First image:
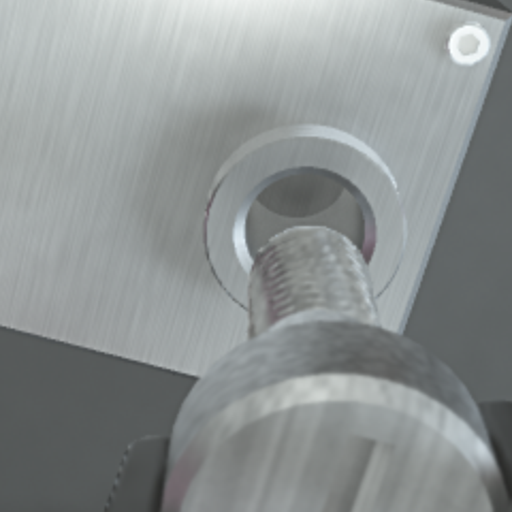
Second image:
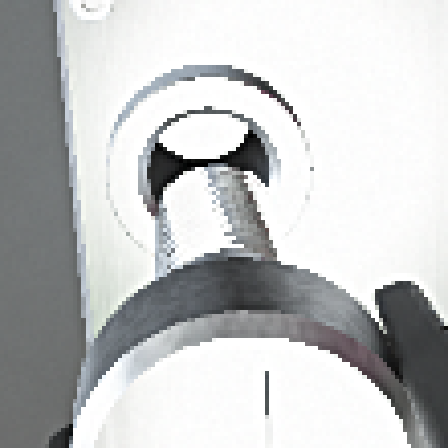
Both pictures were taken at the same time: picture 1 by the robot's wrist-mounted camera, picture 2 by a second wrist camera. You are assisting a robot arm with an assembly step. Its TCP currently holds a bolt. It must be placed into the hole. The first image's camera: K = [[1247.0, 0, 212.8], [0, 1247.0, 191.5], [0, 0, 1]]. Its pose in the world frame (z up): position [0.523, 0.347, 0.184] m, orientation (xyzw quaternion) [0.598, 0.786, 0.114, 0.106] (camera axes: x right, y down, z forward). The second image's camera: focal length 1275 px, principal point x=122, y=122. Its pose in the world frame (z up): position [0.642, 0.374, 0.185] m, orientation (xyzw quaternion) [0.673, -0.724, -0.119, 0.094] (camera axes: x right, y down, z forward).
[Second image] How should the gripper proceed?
It's lined up and straight, so push it straight in.
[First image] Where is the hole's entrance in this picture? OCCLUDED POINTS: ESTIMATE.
x=305, y=235
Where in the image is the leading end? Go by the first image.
x=308, y=279
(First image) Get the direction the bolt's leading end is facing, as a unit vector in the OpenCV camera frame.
[0.03, -0.31, 0.95]
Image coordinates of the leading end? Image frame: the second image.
x=215, y=220
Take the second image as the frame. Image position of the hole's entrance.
x=208, y=176
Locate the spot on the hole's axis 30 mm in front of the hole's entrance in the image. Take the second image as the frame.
x=219, y=262
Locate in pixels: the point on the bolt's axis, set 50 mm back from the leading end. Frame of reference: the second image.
x=241, y=422
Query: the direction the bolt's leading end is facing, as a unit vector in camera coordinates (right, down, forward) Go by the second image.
[0.02, -0.29, 0.96]
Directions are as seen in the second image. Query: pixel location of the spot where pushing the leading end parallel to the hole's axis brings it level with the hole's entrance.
x=210, y=175
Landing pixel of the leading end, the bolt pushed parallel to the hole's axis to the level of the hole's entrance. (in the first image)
x=303, y=235
